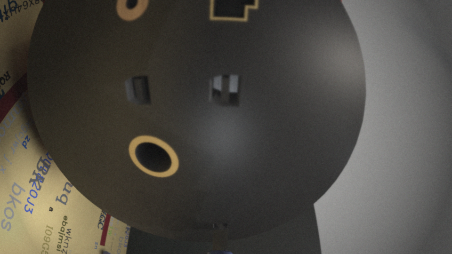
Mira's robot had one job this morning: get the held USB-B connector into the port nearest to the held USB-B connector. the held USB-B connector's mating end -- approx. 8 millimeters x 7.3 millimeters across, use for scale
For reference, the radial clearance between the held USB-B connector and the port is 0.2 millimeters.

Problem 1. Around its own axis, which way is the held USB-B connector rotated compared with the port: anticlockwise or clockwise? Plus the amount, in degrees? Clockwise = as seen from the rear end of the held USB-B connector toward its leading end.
Unclear from this view: probably between 23 deg clockwise and 8 deg anticlockwise. A closer look or another angle would help.
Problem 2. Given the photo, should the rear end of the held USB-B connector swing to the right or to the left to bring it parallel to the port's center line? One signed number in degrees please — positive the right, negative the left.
0
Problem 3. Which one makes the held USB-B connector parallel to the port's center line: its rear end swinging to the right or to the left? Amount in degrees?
0 deg
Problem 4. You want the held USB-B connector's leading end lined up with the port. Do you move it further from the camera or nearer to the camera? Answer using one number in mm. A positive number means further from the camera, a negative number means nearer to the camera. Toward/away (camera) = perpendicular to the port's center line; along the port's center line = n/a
0.0
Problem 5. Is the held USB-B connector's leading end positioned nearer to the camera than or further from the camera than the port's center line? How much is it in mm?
0.0 mm
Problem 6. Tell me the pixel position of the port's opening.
(220, 226)
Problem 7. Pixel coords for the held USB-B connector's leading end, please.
(220, 232)
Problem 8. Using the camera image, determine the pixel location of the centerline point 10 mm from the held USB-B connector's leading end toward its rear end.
(220, 249)
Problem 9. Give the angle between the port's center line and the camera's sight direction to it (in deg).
65 deg
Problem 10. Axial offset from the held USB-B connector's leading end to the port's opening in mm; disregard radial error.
3.6 mm
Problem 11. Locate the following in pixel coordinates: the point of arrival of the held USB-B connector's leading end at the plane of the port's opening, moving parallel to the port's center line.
(220, 226)
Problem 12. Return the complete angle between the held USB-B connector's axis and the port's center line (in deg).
0 deg
